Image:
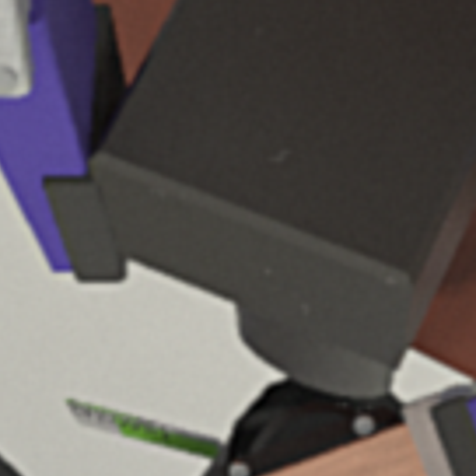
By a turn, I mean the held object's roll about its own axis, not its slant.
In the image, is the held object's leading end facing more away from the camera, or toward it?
away
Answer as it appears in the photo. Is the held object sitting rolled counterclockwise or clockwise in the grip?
clockwise
